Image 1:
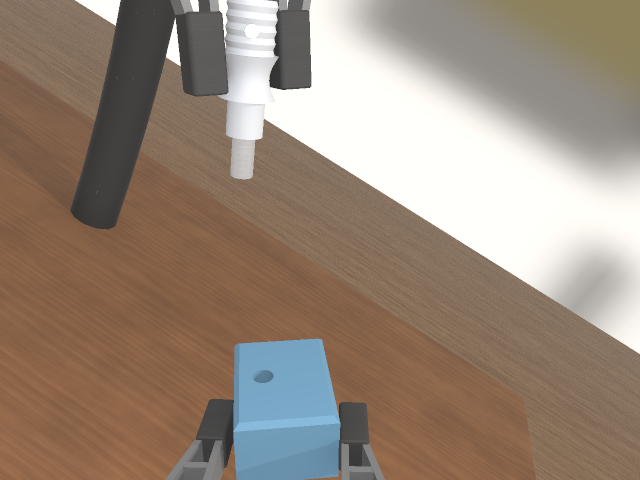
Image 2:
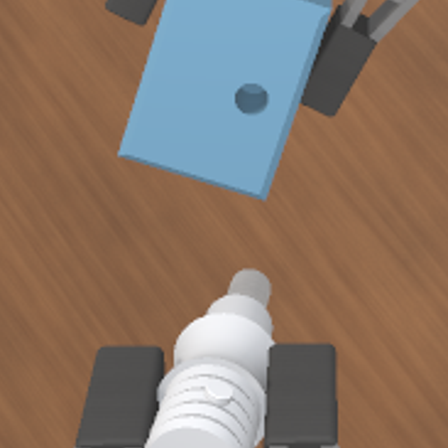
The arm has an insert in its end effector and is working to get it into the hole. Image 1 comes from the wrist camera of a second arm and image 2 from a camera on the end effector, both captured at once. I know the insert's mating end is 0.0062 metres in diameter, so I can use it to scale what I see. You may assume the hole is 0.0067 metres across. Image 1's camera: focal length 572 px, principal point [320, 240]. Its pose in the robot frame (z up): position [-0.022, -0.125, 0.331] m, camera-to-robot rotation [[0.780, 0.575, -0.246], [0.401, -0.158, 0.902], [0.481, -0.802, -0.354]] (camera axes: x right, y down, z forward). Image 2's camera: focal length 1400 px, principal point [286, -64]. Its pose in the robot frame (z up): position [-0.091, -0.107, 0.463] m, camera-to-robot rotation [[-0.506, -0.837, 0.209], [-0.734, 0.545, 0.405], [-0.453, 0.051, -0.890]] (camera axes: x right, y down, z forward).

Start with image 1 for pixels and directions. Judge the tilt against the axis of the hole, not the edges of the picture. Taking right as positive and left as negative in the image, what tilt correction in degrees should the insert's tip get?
6.2°
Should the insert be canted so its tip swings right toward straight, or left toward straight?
Right
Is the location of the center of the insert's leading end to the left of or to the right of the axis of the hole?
Left
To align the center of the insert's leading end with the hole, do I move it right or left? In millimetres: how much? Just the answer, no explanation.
Right, 3.9 mm
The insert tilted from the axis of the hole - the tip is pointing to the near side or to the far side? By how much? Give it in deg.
Near side, 1.2°
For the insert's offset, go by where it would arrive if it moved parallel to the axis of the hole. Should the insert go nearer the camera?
Yes
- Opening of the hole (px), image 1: [263, 376]
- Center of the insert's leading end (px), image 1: [241, 175]
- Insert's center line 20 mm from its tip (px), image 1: [246, 103]
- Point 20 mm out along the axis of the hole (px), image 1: [261, 324]
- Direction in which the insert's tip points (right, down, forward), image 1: [-0.12, 0.91, 0.39]
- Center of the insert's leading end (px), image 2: [251, 286]
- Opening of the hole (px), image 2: [251, 99]
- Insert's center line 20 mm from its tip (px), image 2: [228, 356]
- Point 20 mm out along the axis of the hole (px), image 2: [246, 139]
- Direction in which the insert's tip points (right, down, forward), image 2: [0.13, -0.24, 0.96]
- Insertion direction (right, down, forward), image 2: [0.02, -0.26, 0.97]
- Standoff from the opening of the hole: 67.8 mm
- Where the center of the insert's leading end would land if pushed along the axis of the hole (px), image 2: [266, 115]
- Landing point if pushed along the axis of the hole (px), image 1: [250, 372]
